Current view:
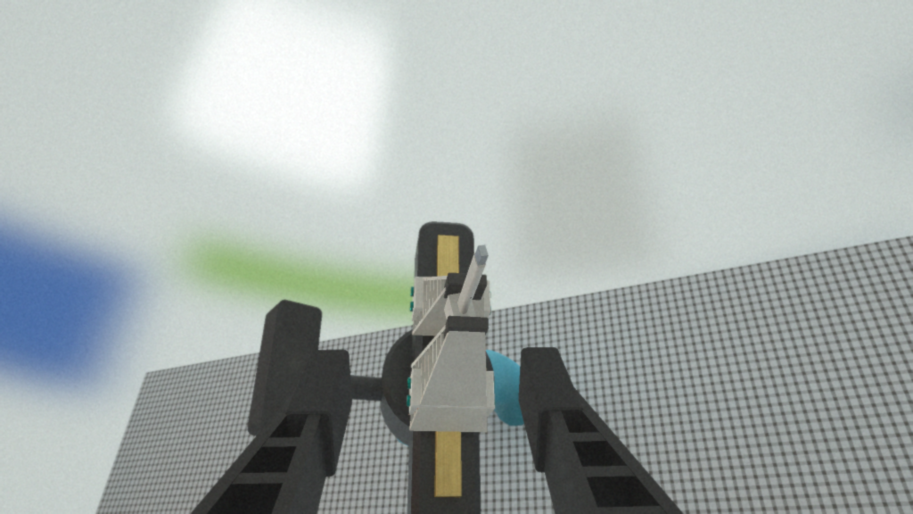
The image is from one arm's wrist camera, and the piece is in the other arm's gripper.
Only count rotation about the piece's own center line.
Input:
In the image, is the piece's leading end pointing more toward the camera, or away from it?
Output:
Toward
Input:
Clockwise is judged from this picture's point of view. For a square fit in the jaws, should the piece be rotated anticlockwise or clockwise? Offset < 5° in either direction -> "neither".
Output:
Clockwise
